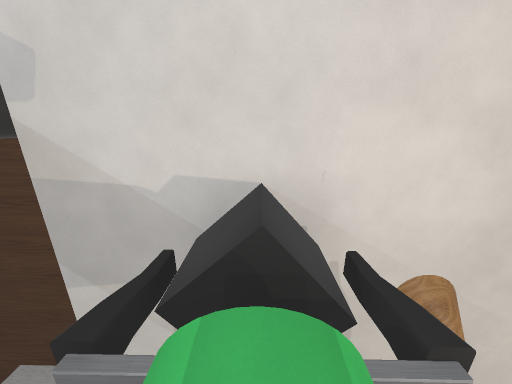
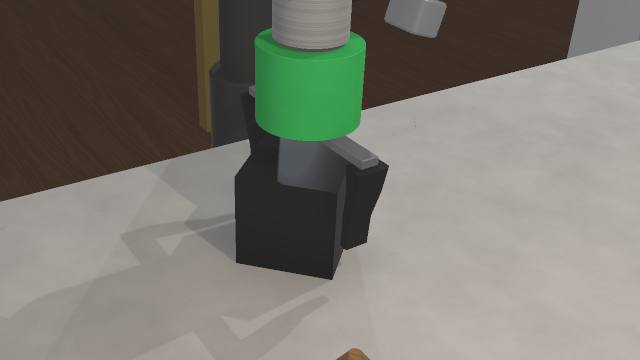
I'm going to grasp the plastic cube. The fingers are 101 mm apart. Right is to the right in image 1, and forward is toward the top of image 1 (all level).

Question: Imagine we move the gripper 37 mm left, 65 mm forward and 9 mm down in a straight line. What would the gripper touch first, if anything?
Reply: Nothing
